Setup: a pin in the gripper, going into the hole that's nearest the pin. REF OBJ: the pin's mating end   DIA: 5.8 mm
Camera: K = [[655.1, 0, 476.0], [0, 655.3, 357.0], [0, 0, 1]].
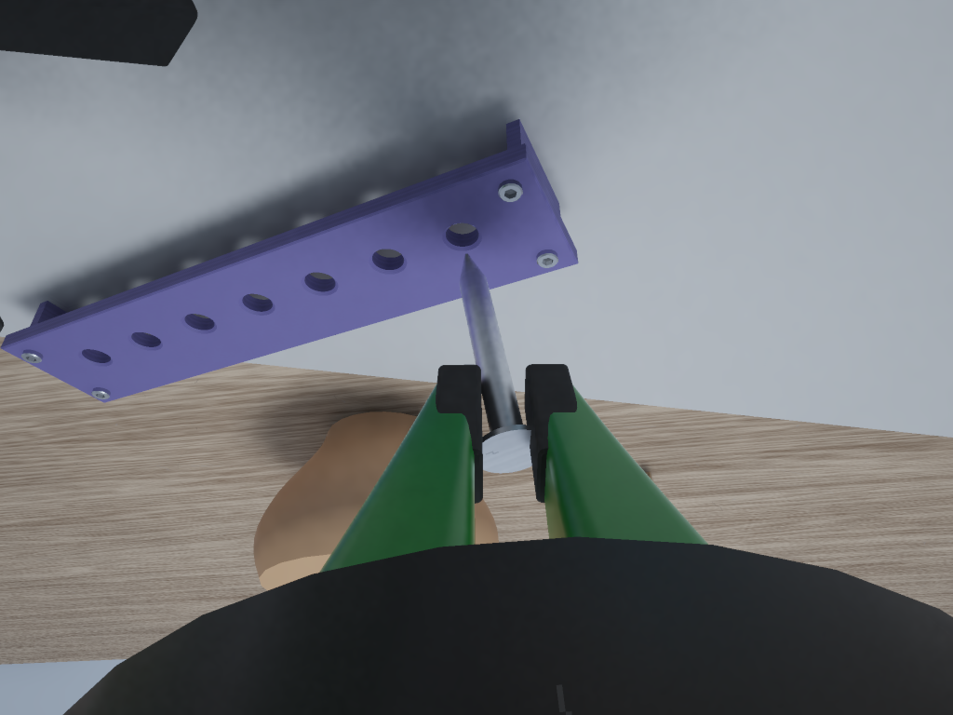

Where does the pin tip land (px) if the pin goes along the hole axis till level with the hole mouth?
[466, 244]

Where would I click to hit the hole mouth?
[462, 237]

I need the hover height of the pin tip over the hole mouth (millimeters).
3.1 mm

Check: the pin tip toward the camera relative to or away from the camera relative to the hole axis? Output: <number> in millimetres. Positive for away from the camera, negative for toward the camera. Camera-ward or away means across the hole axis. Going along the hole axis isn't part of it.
2.1

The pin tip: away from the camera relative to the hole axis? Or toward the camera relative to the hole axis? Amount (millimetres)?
Away, 2.1 mm

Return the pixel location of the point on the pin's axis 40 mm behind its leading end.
[501, 404]

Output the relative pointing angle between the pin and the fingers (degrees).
23°

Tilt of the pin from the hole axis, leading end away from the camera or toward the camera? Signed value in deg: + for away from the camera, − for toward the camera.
8

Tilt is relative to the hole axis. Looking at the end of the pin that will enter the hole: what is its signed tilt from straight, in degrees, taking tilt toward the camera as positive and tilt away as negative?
-8°

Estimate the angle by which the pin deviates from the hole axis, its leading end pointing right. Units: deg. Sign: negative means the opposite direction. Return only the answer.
-9

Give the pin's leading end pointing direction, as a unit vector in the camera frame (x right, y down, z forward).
[-0.16, -0.75, 0.64]

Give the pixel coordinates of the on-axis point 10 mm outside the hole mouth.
[461, 273]

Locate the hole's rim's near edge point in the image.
[462, 225]

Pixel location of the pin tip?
[466, 255]
